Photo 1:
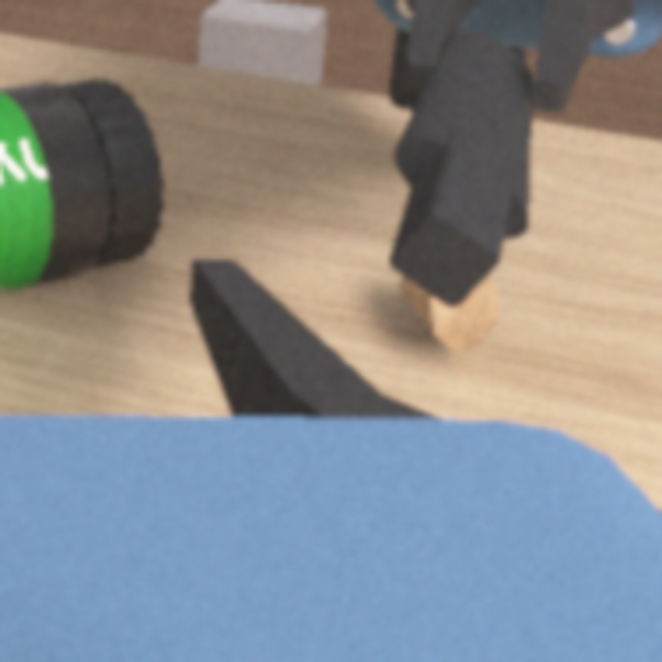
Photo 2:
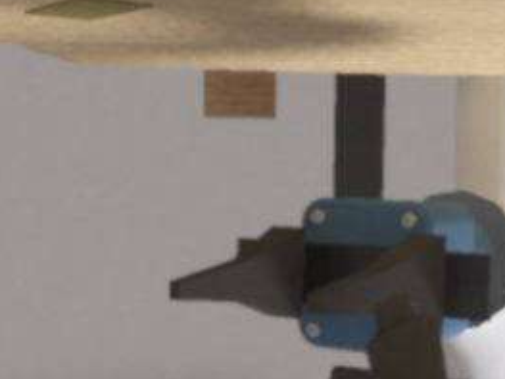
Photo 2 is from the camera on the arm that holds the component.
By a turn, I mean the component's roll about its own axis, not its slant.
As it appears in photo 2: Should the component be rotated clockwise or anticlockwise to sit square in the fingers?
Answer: clockwise
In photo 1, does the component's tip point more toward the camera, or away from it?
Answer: toward
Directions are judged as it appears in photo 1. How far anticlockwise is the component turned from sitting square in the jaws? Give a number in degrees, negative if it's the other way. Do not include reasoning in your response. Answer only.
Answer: -30
